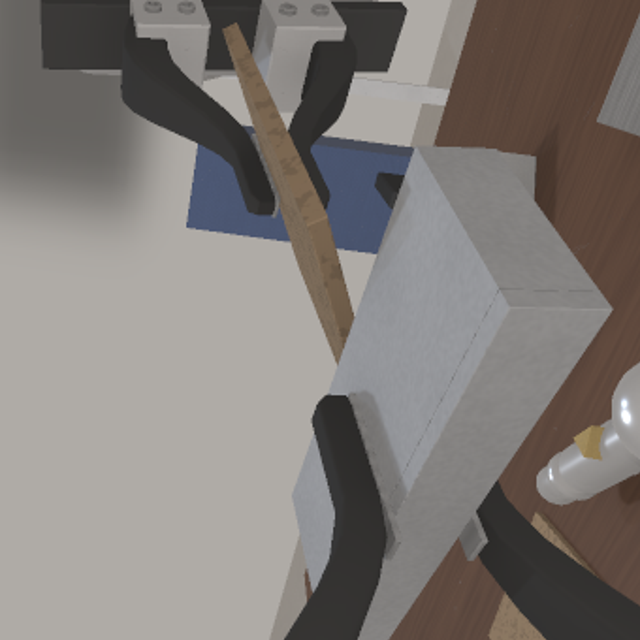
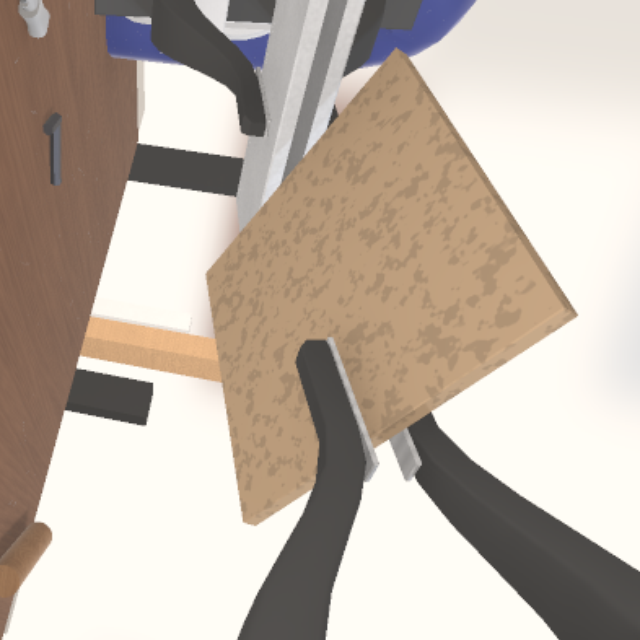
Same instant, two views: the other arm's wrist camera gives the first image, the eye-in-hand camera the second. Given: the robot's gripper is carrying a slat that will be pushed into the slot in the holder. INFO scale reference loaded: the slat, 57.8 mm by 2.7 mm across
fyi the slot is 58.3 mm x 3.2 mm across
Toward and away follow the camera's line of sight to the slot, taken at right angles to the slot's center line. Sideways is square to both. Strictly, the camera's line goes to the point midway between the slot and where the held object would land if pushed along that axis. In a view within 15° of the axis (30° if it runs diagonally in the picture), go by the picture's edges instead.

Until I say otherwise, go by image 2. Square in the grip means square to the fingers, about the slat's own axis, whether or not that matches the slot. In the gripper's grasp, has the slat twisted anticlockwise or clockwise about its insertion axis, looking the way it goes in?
Clockwise
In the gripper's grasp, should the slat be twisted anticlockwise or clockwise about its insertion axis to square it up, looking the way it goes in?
Anticlockwise
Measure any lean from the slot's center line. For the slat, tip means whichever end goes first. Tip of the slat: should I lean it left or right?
Right.
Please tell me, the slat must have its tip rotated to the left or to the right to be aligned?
To the right.
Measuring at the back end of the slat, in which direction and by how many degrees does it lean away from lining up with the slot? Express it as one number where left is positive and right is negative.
-3°
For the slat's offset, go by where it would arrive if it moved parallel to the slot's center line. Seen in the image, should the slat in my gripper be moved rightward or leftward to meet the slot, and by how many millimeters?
Rightward, 2.4 mm
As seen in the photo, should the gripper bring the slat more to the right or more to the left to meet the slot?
It should bring it more to the right.
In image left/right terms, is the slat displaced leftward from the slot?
Yes
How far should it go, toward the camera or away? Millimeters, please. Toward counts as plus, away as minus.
+4.3 mm
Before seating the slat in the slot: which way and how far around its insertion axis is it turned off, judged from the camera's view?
clockwise 27°
